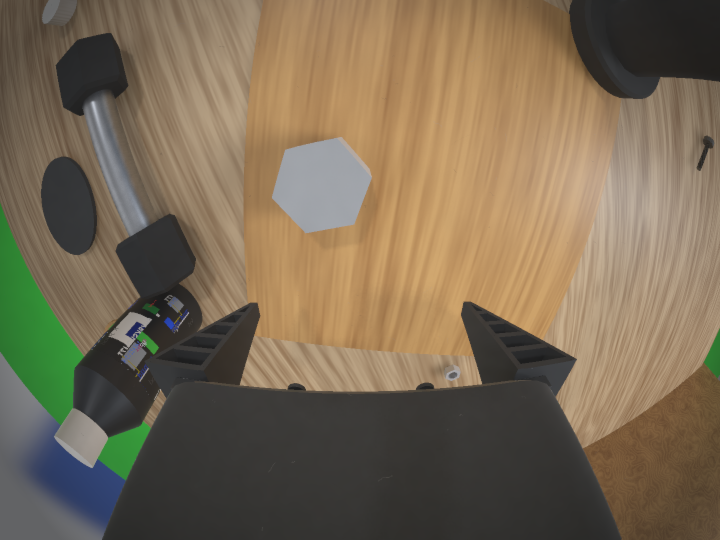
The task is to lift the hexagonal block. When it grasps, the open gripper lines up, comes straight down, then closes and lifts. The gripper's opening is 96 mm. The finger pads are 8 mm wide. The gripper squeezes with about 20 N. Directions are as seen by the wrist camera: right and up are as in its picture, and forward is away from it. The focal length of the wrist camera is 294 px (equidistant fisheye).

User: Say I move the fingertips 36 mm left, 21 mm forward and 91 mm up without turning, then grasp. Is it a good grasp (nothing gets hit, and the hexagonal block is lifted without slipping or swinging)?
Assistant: No.
